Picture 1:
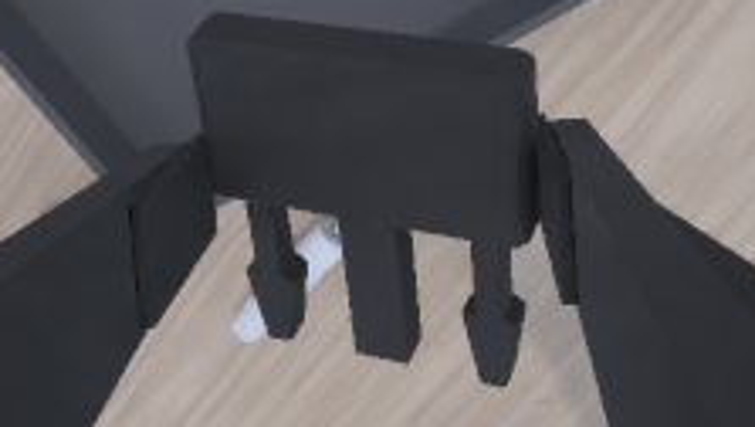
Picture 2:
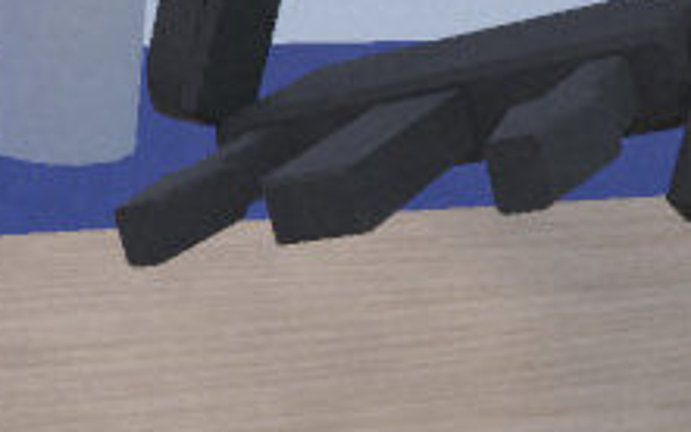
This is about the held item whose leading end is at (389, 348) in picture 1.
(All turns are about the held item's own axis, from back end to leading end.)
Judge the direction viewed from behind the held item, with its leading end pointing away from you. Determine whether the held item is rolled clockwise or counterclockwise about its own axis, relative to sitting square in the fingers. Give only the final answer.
Clockwise
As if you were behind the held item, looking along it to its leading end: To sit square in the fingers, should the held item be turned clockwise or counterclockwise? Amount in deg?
Counterclockwise, 20°
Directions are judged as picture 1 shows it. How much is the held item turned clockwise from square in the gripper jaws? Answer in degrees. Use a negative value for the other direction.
20
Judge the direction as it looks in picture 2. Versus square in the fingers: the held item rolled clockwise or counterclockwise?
Counterclockwise
